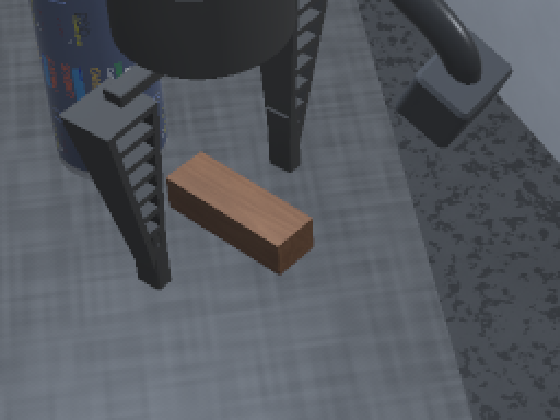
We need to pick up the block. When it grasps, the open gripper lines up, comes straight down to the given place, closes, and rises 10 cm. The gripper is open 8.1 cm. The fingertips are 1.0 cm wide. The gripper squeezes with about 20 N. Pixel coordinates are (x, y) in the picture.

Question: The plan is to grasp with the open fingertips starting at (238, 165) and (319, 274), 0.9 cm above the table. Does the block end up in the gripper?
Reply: No
